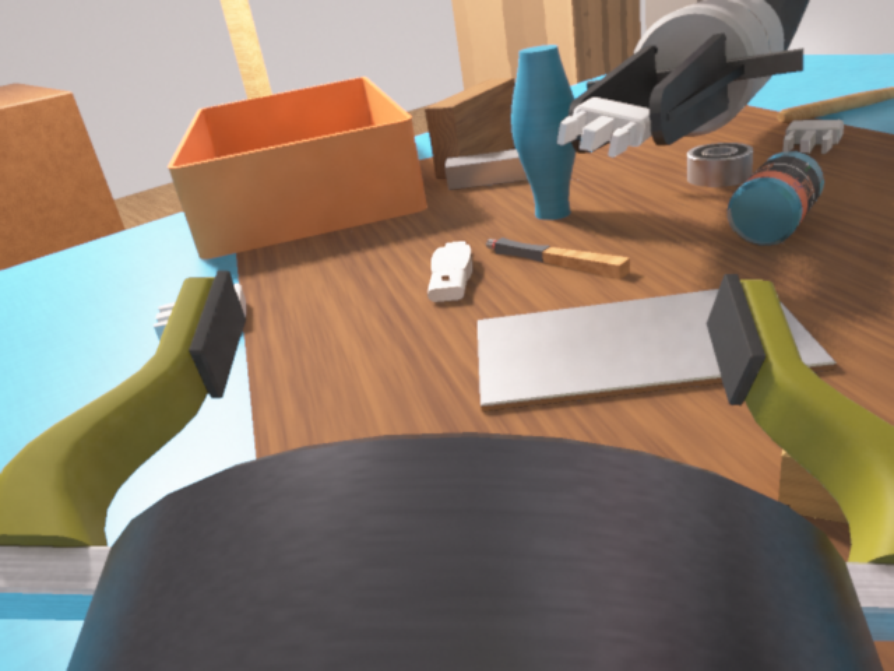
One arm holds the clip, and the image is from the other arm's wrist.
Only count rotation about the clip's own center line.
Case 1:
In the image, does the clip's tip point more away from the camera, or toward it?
Toward
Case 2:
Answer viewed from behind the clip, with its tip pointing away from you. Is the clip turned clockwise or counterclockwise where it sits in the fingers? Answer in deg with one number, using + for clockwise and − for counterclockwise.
-18.6
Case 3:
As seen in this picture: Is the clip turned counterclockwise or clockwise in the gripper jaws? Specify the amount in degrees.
18.6° clockwise
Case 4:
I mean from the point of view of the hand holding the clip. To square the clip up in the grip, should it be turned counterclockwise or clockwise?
Clockwise
